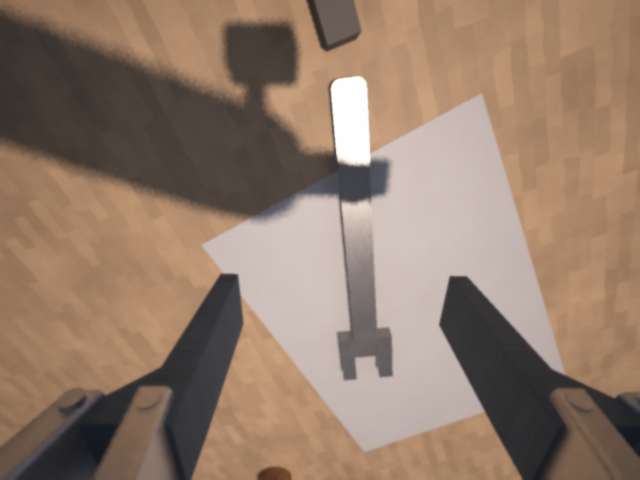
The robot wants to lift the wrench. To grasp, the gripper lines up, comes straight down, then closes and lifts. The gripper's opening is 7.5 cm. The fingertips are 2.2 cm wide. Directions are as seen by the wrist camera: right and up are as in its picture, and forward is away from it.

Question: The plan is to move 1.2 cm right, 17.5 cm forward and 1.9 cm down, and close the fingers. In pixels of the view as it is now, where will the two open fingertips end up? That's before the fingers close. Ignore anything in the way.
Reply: (301, 284) and (381, 285)

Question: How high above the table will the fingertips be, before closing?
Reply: 0.7 cm

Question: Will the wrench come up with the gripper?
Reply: Yes
